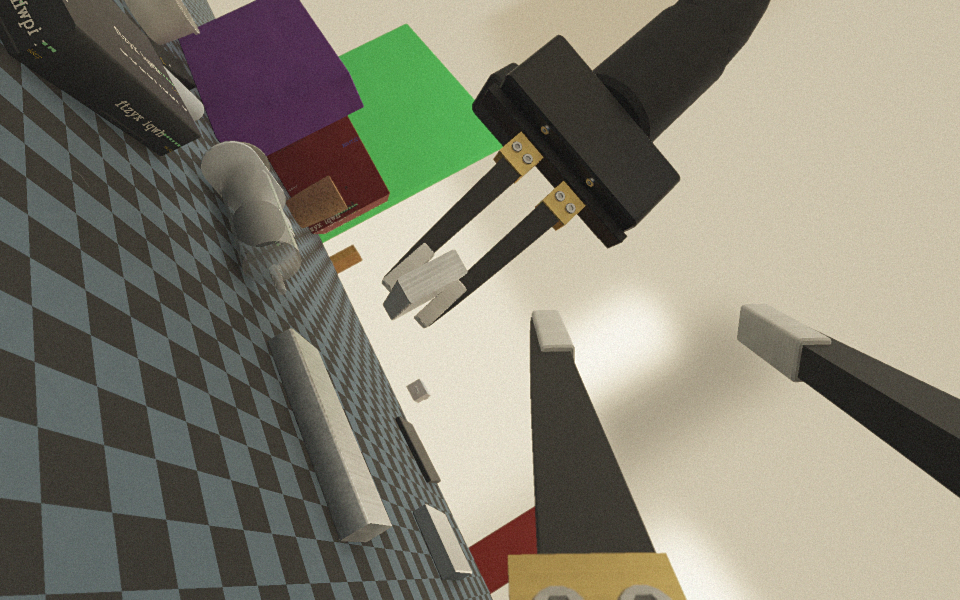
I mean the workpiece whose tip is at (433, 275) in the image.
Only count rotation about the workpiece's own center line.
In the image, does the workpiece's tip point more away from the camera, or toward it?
toward
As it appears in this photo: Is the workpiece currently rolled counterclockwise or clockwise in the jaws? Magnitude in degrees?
clockwise, 13°
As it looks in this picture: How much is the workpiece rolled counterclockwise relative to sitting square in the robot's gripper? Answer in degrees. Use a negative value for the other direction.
-13
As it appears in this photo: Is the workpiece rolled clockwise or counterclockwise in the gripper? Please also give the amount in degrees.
clockwise, 13°
